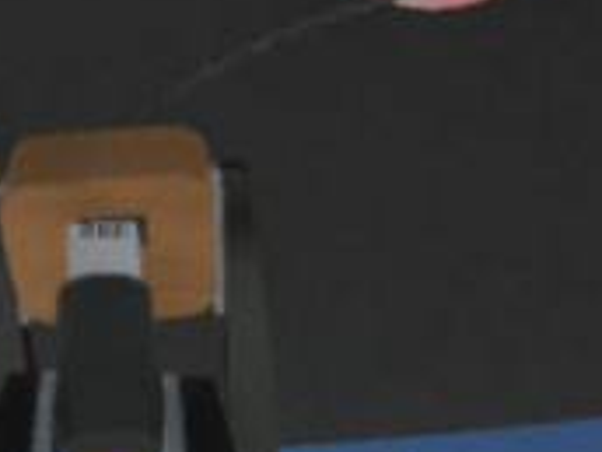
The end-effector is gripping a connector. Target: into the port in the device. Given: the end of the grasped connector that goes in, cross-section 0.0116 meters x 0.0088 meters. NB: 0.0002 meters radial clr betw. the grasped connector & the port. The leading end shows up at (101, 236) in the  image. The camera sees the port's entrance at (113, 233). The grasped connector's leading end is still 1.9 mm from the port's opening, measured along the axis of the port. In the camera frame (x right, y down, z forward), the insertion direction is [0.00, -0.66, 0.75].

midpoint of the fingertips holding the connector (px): (109, 385)
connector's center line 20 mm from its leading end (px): (105, 322)
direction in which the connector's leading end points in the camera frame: [-0.07, -0.71, 0.70]
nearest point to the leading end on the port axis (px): (113, 239)
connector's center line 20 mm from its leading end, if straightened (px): (97, 316)
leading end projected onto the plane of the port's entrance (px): (102, 230)
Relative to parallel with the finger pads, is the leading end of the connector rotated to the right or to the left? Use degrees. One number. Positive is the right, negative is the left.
-3.3
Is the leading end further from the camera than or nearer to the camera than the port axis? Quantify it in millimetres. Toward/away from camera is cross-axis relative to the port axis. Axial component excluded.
0.5 mm nearer
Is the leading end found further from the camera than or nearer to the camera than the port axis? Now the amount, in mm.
0.5 mm nearer
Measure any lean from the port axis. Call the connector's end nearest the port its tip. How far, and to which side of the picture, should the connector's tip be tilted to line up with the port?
3.8° to the right
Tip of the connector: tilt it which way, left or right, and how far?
3.8° to the right
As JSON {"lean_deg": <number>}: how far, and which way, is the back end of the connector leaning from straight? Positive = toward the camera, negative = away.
{"lean_deg": -3.7}
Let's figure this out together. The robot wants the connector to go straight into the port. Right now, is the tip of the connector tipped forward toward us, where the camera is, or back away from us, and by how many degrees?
Forward toward us, 3.7 degrees.
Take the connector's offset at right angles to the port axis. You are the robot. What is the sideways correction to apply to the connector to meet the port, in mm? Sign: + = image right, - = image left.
+2.0 mm
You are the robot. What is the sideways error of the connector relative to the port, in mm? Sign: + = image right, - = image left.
-2.0 mm
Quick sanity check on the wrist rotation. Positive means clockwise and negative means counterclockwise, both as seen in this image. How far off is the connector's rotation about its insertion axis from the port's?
6.9°
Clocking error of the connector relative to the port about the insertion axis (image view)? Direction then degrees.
CW 6.9 deg
